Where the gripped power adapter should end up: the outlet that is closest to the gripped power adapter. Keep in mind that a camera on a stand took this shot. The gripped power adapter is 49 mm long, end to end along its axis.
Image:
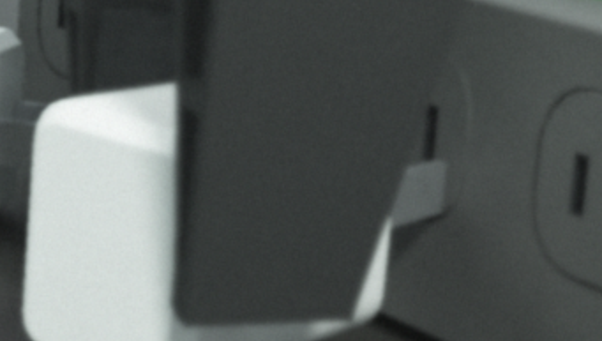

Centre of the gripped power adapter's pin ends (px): [398, 174]
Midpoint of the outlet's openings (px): [398, 122]
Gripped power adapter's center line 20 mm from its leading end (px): [293, 201]
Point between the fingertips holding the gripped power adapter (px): [204, 253]
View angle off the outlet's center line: 53°
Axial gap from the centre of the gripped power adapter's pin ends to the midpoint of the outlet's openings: 2.1 mm
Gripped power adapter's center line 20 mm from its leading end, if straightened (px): [258, 187]
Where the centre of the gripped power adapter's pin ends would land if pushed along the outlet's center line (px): [411, 173]

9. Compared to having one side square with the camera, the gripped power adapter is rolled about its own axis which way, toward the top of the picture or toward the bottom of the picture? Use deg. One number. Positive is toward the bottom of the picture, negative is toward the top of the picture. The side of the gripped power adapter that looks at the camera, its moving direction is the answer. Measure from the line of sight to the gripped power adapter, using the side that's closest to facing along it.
25

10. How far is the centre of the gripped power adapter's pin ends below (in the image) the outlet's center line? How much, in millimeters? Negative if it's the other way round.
6.5

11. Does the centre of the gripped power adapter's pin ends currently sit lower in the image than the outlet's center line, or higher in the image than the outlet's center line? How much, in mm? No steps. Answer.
Lower, 6.5 mm

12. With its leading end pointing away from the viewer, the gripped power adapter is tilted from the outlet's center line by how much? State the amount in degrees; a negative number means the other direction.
16

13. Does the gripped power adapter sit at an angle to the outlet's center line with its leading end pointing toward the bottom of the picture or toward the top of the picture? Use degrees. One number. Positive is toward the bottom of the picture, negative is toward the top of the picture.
-5

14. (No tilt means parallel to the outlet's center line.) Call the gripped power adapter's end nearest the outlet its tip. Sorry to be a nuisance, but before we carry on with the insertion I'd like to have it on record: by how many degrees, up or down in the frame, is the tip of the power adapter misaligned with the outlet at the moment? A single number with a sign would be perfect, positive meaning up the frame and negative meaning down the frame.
+5°

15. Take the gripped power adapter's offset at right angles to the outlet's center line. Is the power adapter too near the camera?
Yes

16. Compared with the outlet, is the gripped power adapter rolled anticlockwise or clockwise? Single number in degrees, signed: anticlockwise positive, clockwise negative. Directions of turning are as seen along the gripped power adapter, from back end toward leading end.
-1
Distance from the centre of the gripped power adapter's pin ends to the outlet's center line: 6.8 mm
